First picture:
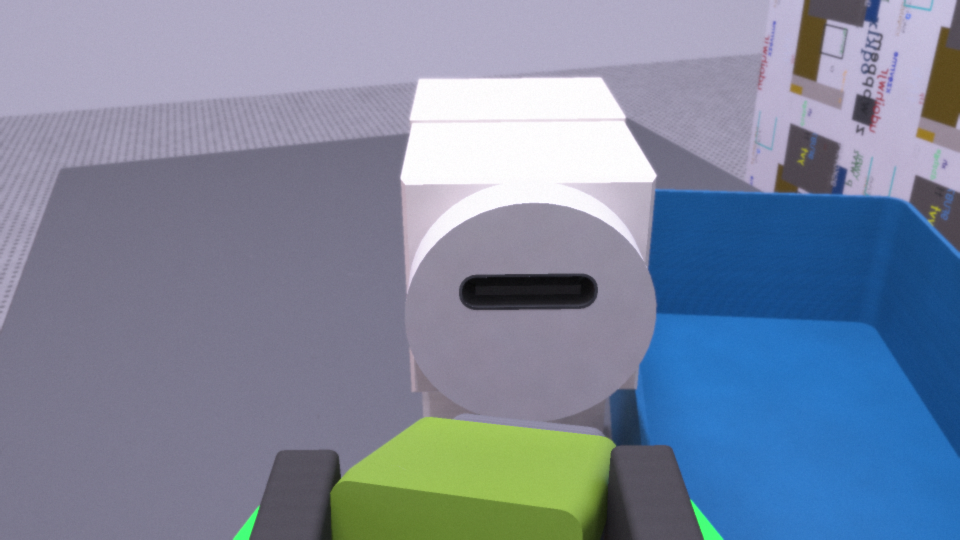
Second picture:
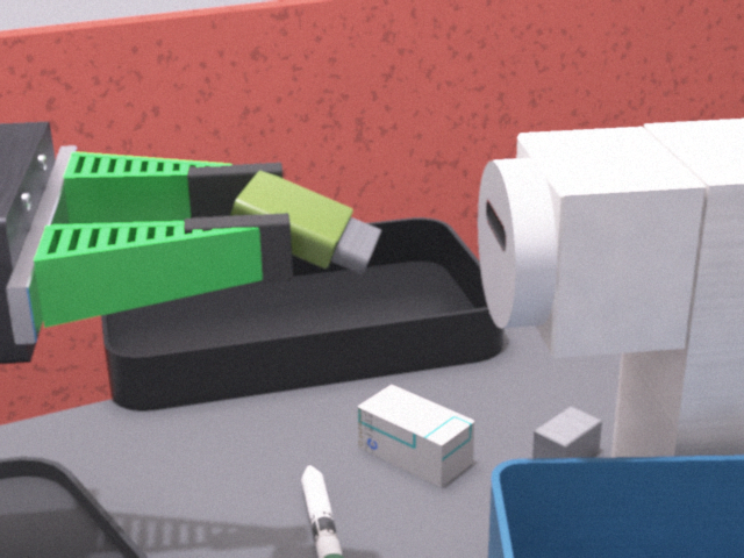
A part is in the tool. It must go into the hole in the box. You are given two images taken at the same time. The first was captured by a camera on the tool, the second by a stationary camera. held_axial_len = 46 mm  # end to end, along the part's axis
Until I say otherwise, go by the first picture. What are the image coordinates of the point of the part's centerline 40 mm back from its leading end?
[462, 518]
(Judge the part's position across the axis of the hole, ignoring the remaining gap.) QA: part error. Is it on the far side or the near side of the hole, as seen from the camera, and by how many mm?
Far side, 8 mm
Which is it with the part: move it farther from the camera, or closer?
Move it closer to the camera, 8 mm.
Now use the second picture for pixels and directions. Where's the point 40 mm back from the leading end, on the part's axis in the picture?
[260, 203]
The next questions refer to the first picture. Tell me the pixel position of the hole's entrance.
[528, 291]
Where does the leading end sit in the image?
[527, 439]
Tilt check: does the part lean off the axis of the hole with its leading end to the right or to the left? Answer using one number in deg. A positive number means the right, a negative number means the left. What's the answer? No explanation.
+12.9
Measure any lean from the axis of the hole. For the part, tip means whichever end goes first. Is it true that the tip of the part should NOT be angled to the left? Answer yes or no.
no
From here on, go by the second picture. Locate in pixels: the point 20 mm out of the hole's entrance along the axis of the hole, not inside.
[435, 228]
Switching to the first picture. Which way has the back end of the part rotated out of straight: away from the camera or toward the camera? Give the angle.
Toward the camera, 24.3°
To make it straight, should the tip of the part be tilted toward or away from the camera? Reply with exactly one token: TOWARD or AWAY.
TOWARD
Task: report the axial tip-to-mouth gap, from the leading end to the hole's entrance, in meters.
0.040 m
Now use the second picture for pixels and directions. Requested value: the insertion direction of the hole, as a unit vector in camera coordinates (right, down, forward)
[0.99, -0.07, 0.10]
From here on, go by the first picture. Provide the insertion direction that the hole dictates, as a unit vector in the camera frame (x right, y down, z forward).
[-0.01, -0.44, 0.90]
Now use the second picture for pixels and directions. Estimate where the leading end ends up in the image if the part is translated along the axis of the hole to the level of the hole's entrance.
[493, 244]
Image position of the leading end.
[372, 251]
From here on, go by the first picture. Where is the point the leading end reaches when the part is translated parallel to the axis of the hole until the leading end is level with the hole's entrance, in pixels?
[515, 325]
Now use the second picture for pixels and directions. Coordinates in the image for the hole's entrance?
[495, 224]
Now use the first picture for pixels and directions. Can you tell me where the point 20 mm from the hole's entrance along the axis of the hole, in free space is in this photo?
[535, 339]
